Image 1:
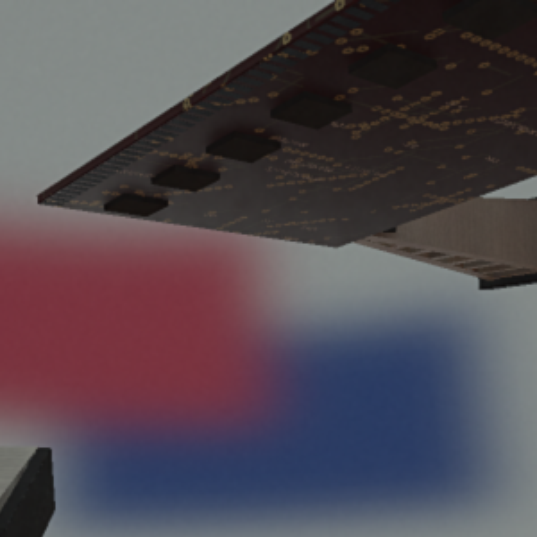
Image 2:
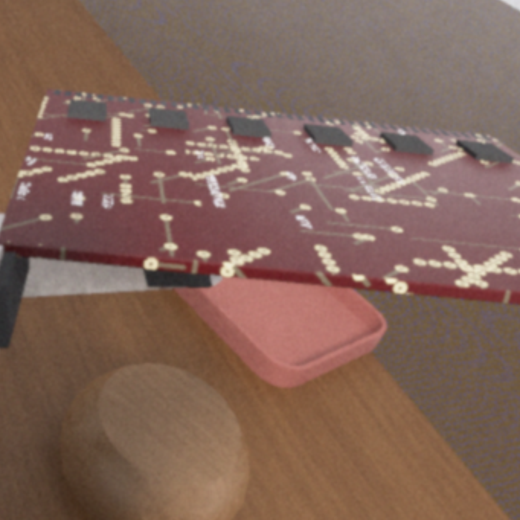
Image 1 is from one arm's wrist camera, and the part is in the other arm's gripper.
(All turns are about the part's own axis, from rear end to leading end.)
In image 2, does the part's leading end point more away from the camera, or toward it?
away
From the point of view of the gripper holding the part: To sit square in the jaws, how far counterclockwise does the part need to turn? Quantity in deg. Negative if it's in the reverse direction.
6
